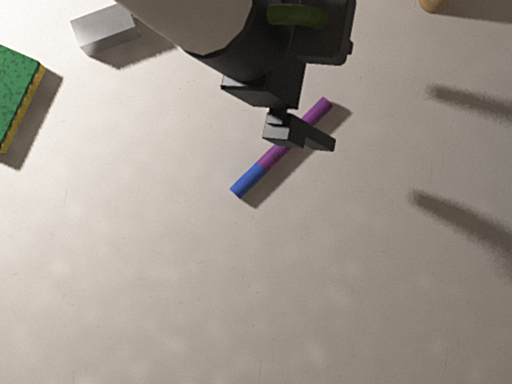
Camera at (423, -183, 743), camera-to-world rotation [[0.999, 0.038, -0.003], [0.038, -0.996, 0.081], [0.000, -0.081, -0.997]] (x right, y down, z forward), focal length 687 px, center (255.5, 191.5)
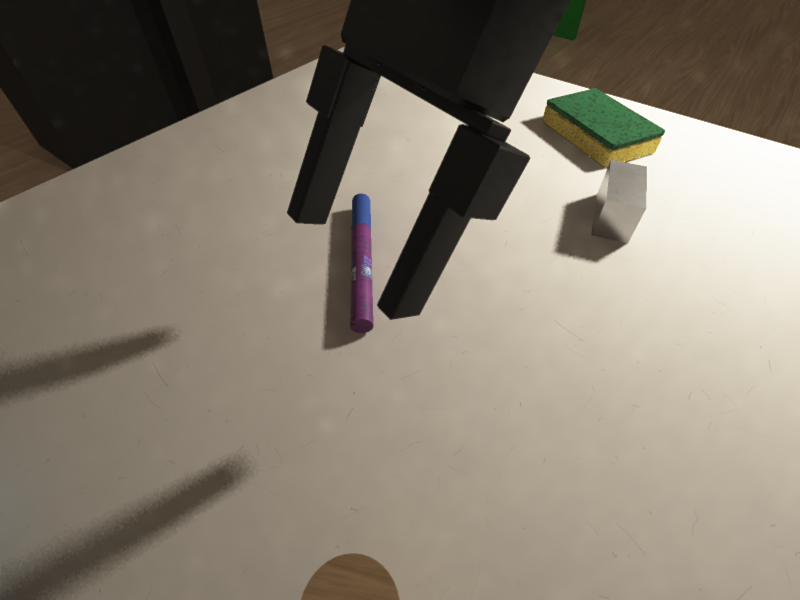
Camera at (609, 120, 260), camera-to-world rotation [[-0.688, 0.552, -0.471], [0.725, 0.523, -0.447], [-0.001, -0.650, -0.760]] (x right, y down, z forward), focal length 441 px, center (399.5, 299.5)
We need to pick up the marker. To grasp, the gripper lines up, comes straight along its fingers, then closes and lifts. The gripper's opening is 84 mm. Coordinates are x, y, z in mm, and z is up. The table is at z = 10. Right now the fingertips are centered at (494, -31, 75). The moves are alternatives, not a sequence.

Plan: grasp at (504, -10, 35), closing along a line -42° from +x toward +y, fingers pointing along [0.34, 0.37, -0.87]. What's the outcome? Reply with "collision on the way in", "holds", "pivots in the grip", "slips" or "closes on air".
closes on air

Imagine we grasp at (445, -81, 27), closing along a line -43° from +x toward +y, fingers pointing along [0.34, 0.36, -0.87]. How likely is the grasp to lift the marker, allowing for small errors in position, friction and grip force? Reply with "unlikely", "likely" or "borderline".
borderline

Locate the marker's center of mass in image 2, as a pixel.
(361, 255)

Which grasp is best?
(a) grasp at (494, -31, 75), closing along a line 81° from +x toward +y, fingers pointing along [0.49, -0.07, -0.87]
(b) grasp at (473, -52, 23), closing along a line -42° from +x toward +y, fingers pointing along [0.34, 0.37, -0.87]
(b)

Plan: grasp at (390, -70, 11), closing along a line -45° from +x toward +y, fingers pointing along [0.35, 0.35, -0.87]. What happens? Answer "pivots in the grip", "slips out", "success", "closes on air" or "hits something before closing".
hits something before closing

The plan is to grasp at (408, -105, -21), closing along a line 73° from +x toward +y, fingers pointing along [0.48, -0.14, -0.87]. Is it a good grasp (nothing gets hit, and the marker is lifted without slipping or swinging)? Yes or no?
No

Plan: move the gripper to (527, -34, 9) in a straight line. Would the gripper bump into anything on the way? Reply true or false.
true
